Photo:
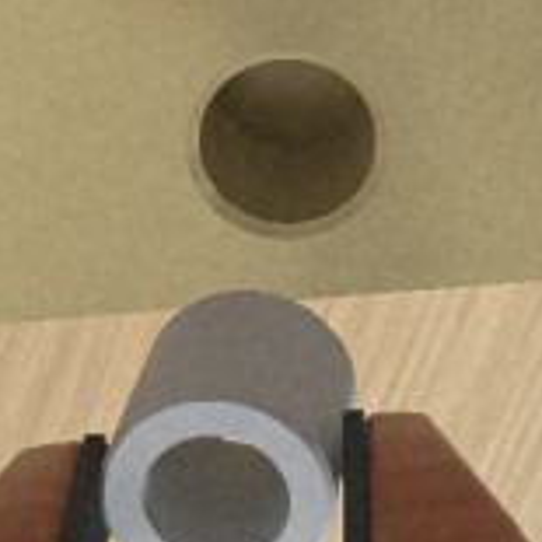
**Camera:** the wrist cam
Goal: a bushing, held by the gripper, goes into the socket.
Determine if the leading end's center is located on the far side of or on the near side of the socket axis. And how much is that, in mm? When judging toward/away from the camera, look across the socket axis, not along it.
0 mm
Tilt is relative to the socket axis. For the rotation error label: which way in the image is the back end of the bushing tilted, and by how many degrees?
Left, 6°
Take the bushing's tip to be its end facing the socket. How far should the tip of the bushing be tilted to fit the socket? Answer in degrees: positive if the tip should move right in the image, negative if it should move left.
-6°
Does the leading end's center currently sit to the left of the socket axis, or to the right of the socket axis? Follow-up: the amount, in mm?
left, 2 mm
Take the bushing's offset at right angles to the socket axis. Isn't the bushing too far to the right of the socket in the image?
No
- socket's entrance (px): (287, 146)
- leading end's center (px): (250, 385)
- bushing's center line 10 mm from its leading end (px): (227, 463)
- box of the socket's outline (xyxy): [197, 62, 376, 228]
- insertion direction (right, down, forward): [-0.07, -0.32, 0.95]
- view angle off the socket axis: 22°
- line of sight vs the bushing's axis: 31°
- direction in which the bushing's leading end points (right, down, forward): [0.03, -0.31, 0.95]
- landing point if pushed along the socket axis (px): (271, 148)
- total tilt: 6°
